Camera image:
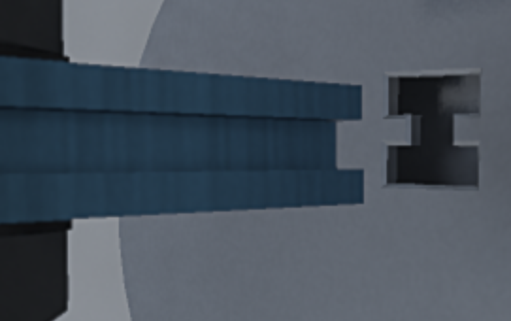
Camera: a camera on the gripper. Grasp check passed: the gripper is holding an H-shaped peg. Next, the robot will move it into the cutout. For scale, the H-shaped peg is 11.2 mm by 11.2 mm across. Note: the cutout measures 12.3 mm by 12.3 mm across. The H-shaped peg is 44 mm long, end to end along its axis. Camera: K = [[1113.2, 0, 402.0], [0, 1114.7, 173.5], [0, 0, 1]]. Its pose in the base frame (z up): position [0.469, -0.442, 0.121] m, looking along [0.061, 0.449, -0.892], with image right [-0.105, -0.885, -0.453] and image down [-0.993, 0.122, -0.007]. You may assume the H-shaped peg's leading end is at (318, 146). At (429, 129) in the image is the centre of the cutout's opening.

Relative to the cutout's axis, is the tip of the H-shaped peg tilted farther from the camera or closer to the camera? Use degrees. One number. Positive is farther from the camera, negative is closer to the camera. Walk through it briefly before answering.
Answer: If it were straight, the H-shaped peg would be seen about 40° from end-on
It's seen about 42° from end-on
Its rear end leans 42 - 40 = 2° farther from the camera, so its tip points closer to the camera
=> -2

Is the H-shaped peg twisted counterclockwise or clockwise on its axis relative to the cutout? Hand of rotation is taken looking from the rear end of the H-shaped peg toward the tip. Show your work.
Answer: Across its tip, its midline runs from (317, 89) to (319, 203)
Matched to the cutout, that would run from (319, 88) to (318, 203)
So it's rolled about 2° counterclockwise
=> Counterclockwise

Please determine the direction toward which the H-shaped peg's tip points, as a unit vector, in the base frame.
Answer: [0.00, -0.19, -0.98]

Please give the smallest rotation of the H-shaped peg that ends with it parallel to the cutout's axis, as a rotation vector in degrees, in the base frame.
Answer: [2, 1, 0]

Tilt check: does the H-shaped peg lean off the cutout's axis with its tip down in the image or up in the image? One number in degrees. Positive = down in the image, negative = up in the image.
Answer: -1

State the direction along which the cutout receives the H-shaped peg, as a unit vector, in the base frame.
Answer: [-0.02, -0.16, -0.99]

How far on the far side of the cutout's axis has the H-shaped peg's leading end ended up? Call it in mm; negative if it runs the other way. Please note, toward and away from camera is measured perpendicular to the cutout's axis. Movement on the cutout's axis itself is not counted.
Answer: -0.2

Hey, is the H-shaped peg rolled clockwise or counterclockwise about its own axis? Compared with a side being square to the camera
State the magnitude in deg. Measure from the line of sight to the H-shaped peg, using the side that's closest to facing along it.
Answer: 2° counterclockwise

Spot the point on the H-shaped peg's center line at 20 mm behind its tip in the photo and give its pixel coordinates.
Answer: (158, 144)

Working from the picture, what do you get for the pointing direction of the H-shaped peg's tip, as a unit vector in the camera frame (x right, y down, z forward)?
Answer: [0.61, -0.01, 0.79]

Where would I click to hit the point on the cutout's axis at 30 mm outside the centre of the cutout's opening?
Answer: (239, 115)

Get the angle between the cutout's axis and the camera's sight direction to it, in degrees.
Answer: 35

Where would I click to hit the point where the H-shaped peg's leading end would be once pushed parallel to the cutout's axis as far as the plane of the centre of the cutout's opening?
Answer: (429, 151)

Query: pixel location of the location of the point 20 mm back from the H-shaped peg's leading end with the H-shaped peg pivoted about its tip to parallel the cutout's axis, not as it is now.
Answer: (162, 139)
